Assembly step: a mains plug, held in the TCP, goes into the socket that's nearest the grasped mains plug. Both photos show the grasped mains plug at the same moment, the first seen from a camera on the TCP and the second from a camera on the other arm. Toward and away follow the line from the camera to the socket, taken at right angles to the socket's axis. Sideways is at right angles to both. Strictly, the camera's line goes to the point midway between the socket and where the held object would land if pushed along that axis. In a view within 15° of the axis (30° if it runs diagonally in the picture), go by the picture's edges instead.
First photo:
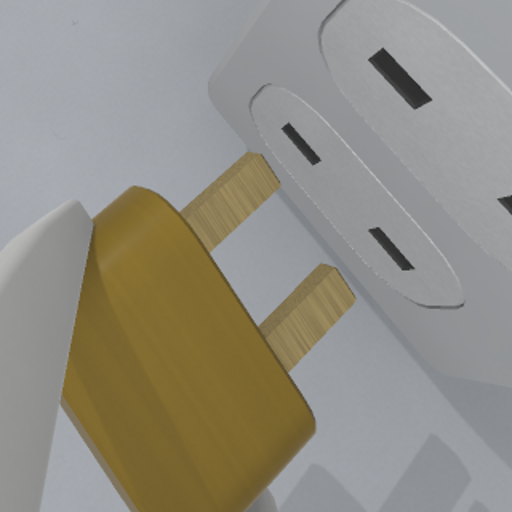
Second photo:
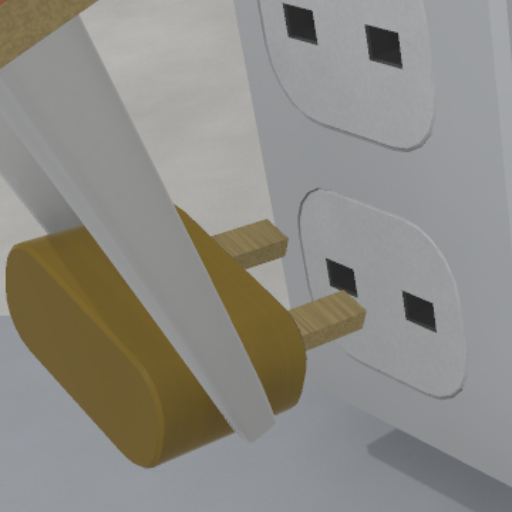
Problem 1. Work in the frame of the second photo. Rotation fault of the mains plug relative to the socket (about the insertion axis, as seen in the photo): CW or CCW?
CW
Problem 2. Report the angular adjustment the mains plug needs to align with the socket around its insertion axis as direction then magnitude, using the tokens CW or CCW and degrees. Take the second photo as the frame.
CCW 20
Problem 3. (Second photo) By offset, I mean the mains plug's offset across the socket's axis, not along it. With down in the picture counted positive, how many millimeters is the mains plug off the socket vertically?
-8.5 mm
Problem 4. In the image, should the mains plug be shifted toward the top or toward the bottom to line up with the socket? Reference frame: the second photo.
Toward the bottom
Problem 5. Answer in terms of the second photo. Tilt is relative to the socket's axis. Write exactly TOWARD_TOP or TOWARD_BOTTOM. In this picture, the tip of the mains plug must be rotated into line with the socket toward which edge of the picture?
TOWARD_TOP
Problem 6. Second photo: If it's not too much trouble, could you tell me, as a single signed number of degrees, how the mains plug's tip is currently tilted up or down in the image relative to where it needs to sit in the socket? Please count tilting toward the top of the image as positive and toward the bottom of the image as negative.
-5°
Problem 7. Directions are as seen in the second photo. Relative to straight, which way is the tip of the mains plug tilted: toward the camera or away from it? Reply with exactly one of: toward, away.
away
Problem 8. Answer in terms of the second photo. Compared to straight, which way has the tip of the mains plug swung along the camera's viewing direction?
Away from the camera
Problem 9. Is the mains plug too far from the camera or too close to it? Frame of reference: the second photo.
Too close to the camera, by 2.7 mm.
